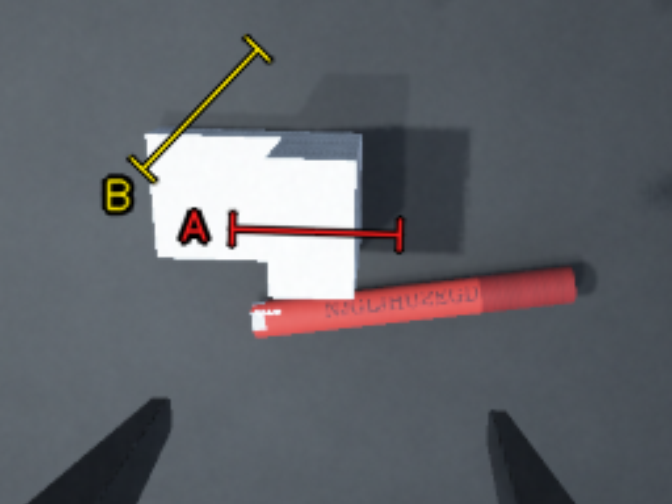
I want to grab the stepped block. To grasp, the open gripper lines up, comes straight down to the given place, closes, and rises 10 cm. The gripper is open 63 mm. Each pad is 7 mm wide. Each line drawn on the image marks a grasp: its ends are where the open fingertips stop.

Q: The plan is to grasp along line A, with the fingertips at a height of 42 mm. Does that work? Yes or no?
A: Yes
